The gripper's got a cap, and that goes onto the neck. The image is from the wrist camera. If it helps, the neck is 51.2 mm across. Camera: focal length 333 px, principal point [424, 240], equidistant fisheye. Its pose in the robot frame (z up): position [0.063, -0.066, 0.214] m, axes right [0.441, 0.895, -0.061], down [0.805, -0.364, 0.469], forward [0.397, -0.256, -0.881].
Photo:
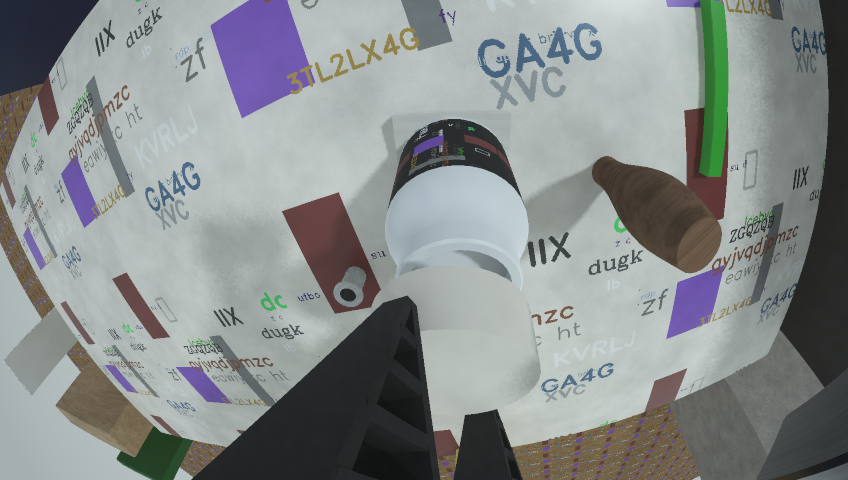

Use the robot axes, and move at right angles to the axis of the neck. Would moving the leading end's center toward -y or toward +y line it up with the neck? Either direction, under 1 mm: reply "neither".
+y

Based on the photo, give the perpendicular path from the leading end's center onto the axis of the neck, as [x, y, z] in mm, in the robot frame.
[4.6, 1.9, -0.8]

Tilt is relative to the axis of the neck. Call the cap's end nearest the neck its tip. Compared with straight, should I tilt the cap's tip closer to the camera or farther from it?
Closer to the camera.

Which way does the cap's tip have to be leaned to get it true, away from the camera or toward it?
Toward

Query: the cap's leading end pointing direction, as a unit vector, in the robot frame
[-0.16, 0.08, -0.98]

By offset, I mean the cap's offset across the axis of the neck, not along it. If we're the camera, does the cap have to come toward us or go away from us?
away from us

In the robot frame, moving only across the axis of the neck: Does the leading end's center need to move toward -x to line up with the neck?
no
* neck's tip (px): [459, 289]
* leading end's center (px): [450, 323]
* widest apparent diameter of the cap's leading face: 159 px
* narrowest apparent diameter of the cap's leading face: 99 px
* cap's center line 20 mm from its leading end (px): [449, 373]
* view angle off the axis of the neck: 49°
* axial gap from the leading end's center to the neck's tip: 18.7 mm
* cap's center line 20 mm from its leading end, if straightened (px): [450, 373]
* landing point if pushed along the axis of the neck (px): [450, 283]
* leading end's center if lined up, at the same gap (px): [460, 328]
